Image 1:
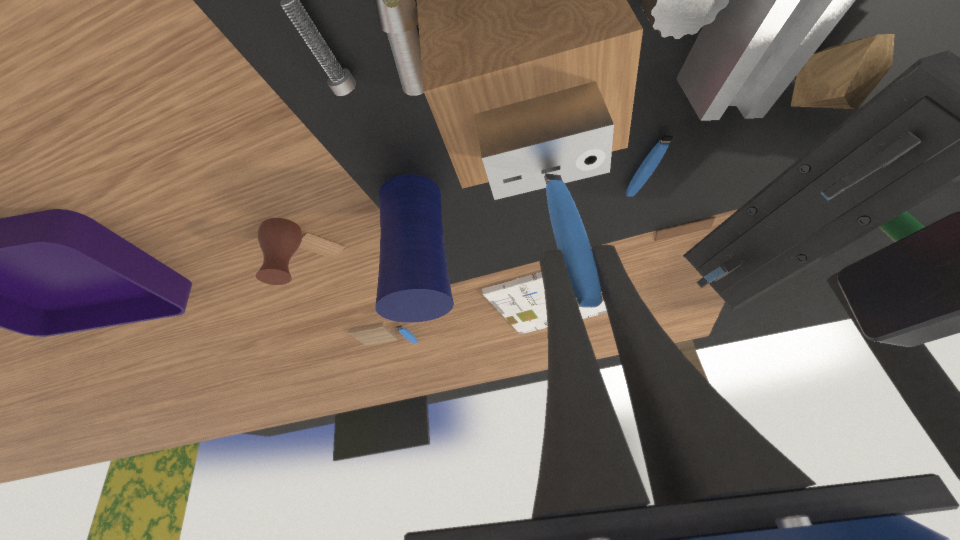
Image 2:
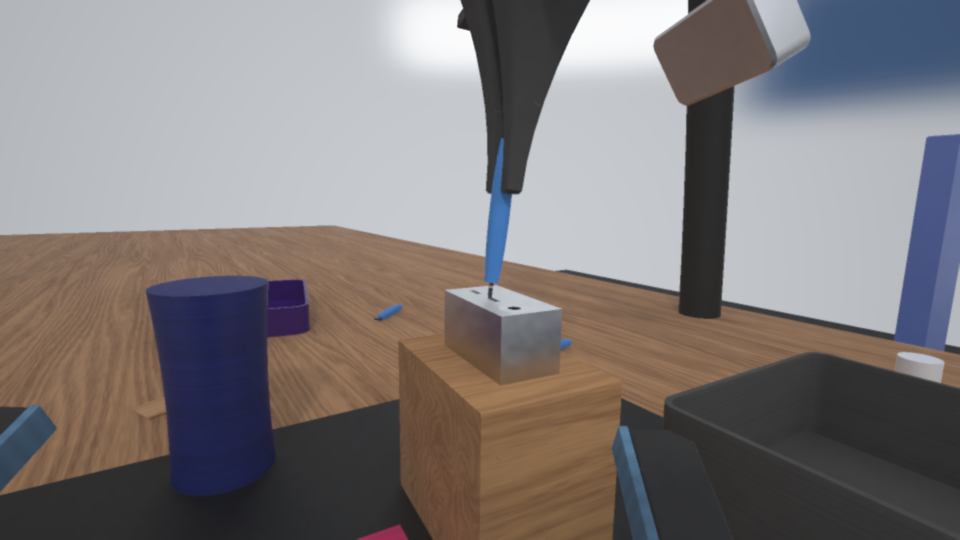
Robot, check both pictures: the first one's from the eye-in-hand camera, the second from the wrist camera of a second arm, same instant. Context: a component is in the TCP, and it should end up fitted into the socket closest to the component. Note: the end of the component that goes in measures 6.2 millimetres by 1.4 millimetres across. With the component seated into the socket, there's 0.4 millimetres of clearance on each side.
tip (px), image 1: (552,175)
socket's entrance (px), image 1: (550,169)
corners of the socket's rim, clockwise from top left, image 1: (541,170), (560,165), (560,169), (541,174)
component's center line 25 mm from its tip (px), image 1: (567,224)
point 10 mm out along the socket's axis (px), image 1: (556,190)
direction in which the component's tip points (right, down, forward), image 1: [-0.09, -0.80, 0.59]
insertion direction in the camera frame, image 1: [-0.12, -0.86, 0.50]
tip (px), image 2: (489,296)
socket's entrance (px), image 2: (493,299)
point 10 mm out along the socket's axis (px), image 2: (493,272)
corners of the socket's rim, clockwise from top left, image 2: (486,297), (491,297), (500,301), (495,301)
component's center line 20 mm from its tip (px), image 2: (496,241)
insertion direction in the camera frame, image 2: [-0.01, 0.99, 0.16]
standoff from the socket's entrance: 1.4 mm
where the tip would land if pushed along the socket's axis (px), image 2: (489,300)
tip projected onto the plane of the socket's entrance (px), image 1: (551,172)

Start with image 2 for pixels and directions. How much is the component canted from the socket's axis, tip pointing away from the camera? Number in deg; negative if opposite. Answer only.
-3.1

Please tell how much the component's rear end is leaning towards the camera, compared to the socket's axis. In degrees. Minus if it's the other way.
-3.1

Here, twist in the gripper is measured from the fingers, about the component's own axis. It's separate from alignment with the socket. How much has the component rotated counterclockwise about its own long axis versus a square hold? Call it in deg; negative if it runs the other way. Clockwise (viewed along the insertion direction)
-16.7

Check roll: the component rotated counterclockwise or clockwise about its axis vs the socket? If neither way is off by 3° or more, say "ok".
clockwise

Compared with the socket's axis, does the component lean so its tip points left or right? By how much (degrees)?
5.7° left

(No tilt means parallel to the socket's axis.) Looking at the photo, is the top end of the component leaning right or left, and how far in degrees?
Right, 5.7°

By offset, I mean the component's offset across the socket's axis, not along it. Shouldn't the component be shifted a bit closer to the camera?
No

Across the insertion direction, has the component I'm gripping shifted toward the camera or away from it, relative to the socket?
It has shifted toward the camera.
